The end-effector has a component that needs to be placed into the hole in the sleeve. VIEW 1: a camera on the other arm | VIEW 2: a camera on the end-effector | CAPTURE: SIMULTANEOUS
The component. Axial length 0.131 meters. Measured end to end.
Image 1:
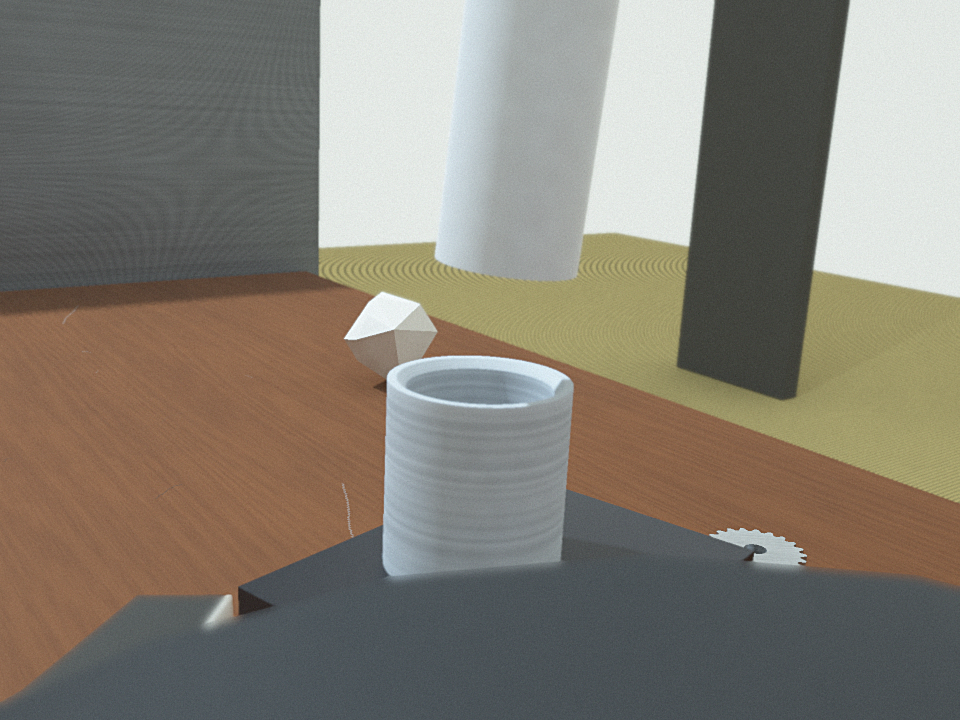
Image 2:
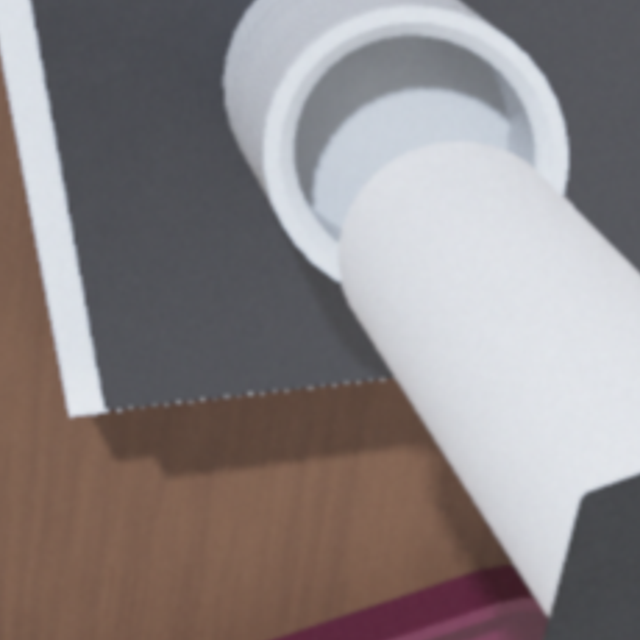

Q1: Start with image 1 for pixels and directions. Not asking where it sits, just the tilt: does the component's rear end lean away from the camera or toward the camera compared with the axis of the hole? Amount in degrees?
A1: 0°

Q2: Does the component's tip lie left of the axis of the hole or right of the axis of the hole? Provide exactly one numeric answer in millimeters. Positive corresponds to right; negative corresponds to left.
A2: 4.0

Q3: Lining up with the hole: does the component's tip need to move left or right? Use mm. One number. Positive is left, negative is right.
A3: 4.0

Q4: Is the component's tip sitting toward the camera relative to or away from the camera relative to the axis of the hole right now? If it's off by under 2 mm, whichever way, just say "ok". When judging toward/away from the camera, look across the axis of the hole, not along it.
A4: Toward

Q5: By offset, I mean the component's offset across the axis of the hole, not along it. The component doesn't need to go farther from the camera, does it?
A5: Yes, it does.

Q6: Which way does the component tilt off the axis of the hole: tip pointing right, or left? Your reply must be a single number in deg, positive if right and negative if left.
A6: -5
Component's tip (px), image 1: (506, 265)
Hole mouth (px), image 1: (480, 379)
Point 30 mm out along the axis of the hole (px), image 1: (487, 239)
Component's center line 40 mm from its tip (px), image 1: (533, 60)
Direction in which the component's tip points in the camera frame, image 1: [-0.13, 0.96, 0.26]
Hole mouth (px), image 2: (420, 159)
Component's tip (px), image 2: (458, 255)
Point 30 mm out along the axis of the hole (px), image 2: (470, 217)
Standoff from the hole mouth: 25.6 mm
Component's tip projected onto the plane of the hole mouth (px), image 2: (416, 203)
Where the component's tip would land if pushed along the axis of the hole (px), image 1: (499, 386)
